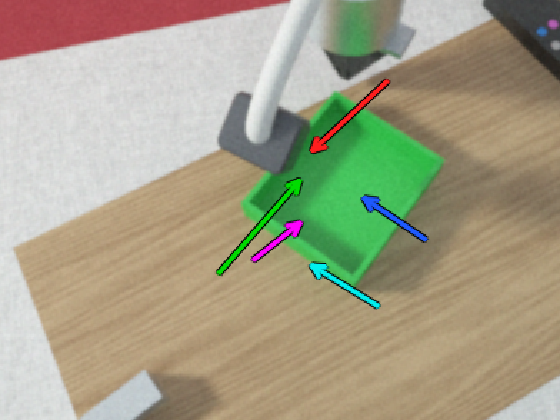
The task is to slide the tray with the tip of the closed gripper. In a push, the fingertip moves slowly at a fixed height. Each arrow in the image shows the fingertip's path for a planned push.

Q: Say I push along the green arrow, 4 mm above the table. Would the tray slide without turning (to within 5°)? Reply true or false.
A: false
